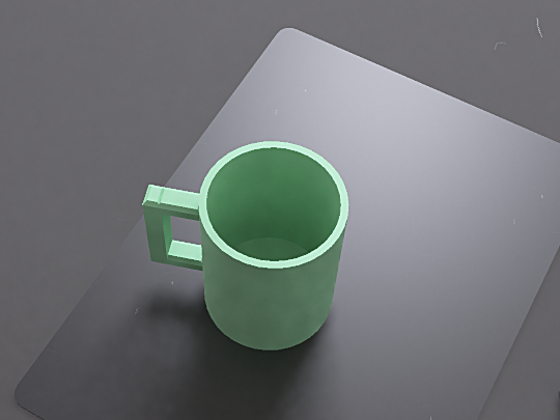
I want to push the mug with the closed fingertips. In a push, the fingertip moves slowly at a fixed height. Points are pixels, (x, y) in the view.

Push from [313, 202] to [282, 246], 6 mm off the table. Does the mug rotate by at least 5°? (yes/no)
no
